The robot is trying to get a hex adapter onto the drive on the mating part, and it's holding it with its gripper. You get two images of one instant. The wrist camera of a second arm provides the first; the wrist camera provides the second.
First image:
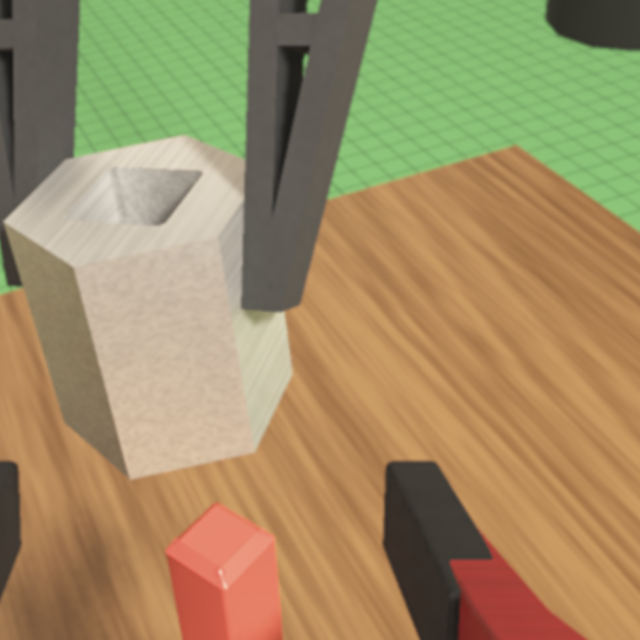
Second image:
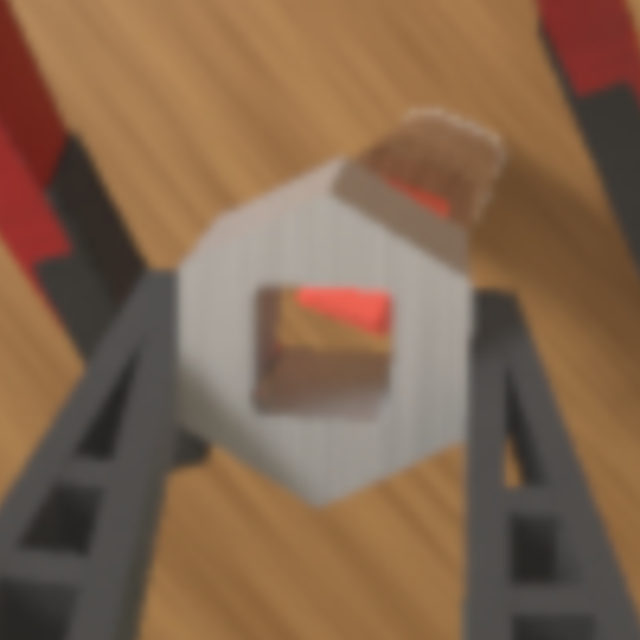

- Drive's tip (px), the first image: [218, 535]
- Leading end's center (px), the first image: [179, 400]
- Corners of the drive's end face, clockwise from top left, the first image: [171, 541], [215, 500], [265, 530], [222, 574]
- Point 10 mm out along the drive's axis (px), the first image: [210, 476]
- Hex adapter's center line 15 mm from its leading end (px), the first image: [152, 277]
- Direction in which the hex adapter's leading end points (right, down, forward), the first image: [0.15, 0.83, 0.54]
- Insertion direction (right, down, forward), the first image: [0.10, 0.80, 0.59]
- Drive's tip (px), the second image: [357, 280]
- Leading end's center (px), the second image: [340, 292]
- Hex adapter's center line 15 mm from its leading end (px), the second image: [329, 328]
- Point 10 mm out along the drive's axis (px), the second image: [345, 296]
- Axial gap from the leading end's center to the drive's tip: 23.6 mm
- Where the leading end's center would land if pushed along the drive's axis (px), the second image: [369, 254]
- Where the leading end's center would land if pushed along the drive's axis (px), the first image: [202, 550]

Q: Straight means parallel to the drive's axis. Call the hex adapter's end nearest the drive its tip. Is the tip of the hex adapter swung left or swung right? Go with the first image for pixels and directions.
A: It's swung right.

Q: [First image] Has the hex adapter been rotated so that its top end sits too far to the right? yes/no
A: no

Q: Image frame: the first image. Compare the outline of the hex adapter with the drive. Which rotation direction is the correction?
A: Clockwise

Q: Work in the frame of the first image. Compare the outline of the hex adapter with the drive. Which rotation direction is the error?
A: Counterclockwise

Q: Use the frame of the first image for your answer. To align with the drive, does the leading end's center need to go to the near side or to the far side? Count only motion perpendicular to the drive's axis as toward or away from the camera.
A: Far side

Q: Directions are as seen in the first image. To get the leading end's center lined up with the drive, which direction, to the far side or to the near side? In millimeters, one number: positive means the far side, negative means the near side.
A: 1.8

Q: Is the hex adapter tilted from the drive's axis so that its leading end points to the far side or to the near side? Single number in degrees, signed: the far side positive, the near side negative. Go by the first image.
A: -3

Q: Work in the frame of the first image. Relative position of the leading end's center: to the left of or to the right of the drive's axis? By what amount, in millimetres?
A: 2.1 mm left

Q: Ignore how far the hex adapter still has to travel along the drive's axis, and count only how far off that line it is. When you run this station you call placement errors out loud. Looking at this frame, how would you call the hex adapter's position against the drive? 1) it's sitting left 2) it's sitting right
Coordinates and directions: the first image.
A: 1
